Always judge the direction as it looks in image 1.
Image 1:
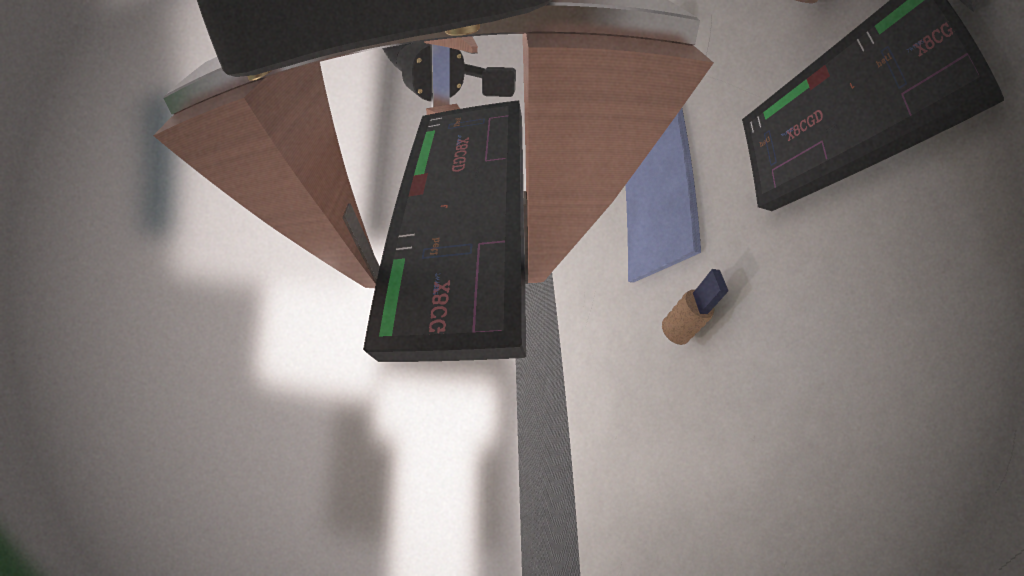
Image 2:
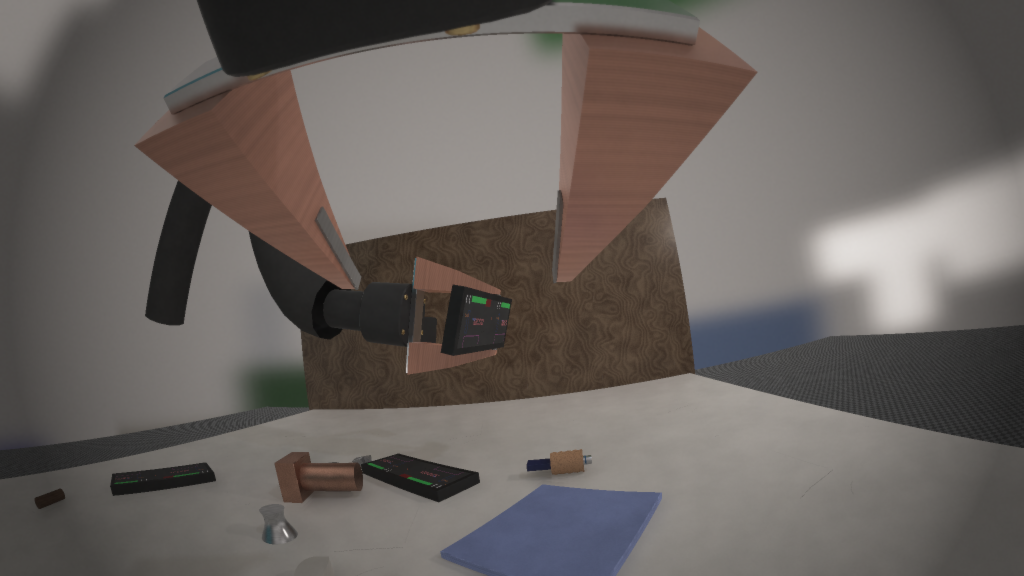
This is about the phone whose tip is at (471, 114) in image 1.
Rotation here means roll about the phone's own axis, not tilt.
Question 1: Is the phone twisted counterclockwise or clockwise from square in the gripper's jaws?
counterclockwise
